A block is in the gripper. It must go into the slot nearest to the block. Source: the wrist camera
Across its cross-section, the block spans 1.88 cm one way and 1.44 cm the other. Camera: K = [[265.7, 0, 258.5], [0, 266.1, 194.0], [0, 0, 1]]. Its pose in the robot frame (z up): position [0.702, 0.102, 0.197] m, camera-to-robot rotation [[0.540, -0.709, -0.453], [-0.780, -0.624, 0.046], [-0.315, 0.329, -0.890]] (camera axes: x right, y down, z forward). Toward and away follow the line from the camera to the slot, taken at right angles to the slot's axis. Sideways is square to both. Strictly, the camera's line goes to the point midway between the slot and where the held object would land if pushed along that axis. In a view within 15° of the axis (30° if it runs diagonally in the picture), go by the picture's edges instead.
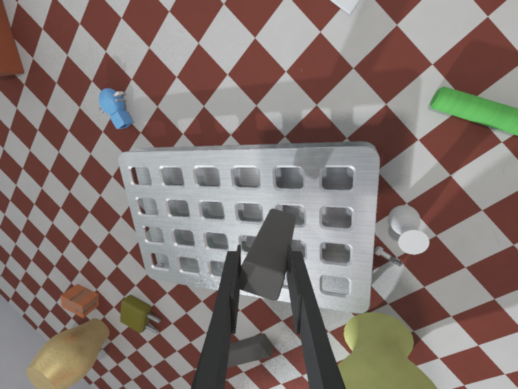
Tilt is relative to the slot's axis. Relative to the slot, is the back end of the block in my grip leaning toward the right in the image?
Yes
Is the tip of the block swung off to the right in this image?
No.
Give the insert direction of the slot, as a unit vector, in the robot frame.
[0.00, 0.00, -1.00]
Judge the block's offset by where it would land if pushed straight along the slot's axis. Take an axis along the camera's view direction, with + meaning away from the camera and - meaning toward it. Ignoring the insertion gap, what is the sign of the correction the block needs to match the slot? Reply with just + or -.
+
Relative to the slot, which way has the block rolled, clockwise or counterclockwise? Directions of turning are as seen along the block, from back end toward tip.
Clockwise
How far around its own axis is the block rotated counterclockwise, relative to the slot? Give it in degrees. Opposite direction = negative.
-17
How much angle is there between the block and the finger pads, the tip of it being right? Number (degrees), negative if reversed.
11
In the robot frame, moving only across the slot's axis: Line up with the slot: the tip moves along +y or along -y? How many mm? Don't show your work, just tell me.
4 mm -y
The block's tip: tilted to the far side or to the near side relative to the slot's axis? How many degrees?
8° to the far side
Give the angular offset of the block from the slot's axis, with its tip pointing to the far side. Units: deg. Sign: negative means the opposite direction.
8
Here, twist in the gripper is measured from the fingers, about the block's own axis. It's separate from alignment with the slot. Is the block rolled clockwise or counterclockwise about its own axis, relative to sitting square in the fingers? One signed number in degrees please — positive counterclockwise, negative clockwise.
-13
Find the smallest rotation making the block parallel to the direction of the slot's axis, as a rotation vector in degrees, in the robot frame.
[-3, -8, 0]
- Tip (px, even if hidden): (281, 220)
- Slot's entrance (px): (290, 215)
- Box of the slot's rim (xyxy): [276, 205, 304, 226]
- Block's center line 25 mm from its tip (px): (276, 235)
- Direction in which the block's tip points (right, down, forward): [0.20, -0.25, 0.95]
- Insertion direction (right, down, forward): [0.31, -0.33, 0.89]
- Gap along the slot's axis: 16 mm
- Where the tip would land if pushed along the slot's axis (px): (286, 211)
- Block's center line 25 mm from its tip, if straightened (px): (271, 238)
